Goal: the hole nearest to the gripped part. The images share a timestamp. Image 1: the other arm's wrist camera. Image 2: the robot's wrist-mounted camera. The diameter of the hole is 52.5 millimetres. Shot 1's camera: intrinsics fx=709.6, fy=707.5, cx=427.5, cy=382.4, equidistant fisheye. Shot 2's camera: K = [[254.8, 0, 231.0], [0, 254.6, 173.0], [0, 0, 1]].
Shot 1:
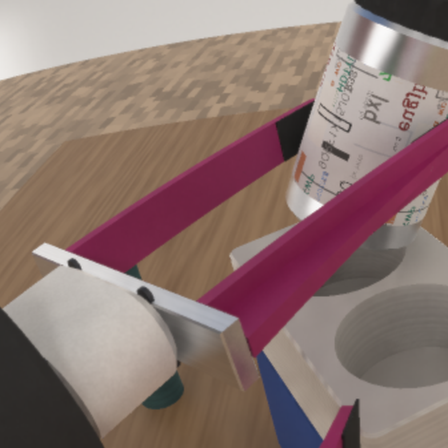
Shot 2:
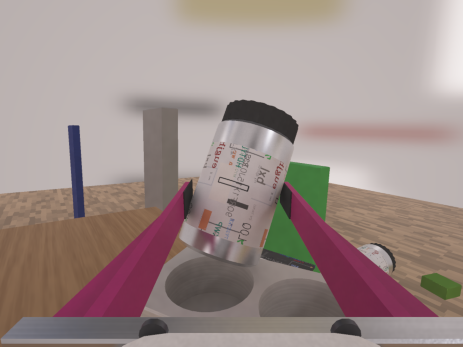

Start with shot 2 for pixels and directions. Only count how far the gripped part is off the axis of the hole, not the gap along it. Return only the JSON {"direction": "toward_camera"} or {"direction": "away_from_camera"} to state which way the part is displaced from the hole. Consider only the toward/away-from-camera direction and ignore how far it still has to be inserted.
{"direction": "away_from_camera"}
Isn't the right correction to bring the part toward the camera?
Yes
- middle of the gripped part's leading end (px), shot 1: (350, 216)
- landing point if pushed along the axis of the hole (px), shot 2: (217, 273)
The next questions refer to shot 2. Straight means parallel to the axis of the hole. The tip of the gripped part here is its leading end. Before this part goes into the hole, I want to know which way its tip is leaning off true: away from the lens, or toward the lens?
Toward the lens
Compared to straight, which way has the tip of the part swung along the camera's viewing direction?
Toward the camera
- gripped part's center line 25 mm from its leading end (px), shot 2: (230, 212)
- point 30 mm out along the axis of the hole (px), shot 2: (209, 233)
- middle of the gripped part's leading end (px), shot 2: (217, 251)
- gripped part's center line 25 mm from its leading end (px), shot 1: (371, 157)
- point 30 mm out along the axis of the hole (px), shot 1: (323, 186)
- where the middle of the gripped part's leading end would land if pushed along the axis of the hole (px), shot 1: (356, 249)
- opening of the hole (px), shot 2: (210, 279)
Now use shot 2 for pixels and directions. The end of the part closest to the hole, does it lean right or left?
It leans left.
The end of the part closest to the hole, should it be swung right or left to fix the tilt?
It should be swung right.
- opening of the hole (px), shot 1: (337, 255)
